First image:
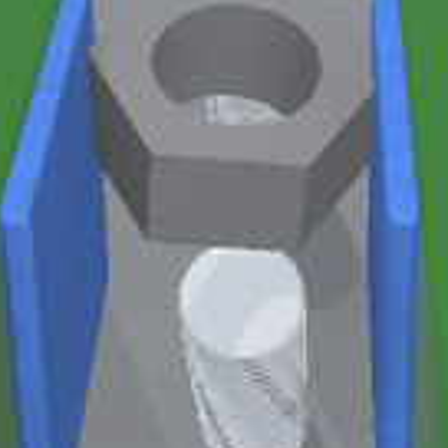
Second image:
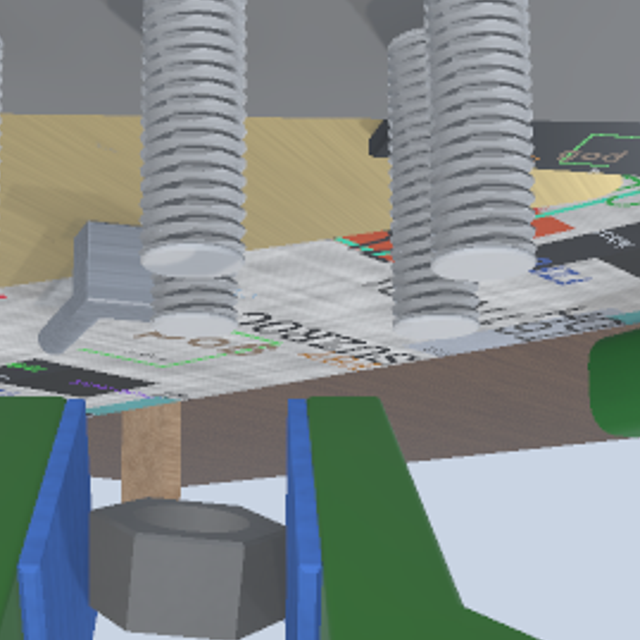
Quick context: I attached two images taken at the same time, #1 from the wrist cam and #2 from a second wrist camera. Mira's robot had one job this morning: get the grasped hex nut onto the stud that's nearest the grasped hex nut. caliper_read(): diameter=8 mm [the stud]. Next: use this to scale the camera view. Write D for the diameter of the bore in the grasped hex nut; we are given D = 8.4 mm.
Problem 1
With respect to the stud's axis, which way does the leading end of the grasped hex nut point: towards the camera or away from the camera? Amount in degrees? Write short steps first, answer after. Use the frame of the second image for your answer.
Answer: If it were straight, the grasped hex nut would be seen about 85° from end-on
It's seen about 102° from end-on
Its rear end leans 102 - 85 = 17° away from the camera, so its leading end points towards the camera
=> towards, 17 degrees
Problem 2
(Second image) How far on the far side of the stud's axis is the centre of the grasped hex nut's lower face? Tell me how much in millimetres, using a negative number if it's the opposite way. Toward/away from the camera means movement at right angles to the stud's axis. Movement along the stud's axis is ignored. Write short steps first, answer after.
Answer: The second image: leading end at [192, 518], stud at [192, 265]
The first image: leading end at [228, 154], stud at [241, 297]
Let g be the gap along the axis, d the offset away from the second image's camera, and s the offset to the right in the second image
s ≈ 0.1 mm
In the second image it looks 18.0 mm out along the axis: 0.96 g + 0.28 d = 18.0
In the first image it looks 7.4 mm out along the axis: 0.34 g + 0.93 d + 0.15 s = 7.4
Solving: g = 18.4 mm, d = 1.2 mm
=> 1.2
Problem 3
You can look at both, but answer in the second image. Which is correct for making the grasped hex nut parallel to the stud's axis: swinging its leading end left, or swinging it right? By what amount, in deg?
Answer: left, 5 degrees
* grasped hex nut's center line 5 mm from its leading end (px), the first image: [234, 88]
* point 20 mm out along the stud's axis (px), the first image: [227, 161]
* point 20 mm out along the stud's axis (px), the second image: [190, 539]
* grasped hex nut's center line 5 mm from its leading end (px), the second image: [185, 585]
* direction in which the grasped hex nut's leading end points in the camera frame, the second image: [0.10, -0.98, -0.14]
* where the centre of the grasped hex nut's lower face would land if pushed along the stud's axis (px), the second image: [193, 269]
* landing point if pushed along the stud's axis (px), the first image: [241, 280]
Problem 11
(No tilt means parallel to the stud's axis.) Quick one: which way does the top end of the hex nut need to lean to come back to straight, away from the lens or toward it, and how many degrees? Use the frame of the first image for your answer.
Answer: Toward the lens, 16°
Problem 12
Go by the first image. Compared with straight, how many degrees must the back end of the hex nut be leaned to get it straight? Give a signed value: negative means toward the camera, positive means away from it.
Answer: -16°
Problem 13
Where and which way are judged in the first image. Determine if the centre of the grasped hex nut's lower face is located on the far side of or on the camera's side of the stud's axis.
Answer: far side
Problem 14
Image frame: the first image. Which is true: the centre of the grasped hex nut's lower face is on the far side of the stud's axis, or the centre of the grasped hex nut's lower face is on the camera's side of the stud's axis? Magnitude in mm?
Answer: far side, 1.1 mm
